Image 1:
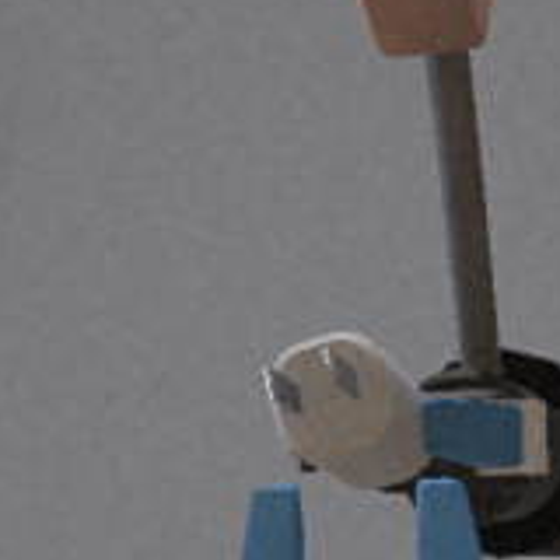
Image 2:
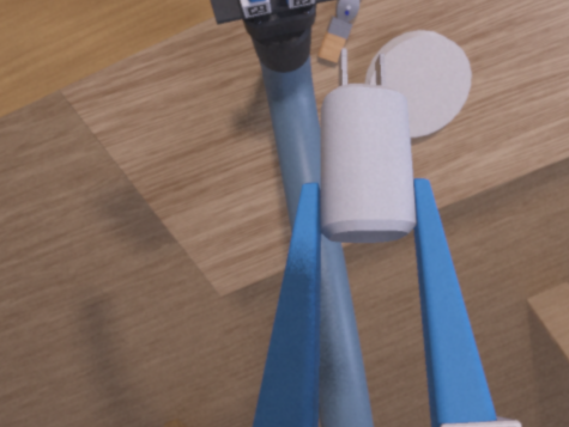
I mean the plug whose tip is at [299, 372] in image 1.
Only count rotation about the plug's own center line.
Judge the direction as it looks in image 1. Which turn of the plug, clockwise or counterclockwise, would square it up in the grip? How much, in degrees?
clockwise, 15°
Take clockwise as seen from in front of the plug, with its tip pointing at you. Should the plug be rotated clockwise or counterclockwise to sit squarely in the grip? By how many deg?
clockwise, 15°
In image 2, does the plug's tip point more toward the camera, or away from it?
away
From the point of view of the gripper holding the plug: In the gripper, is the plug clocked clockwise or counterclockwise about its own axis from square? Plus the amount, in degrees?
clockwise, 15°
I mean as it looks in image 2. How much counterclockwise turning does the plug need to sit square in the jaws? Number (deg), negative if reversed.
15
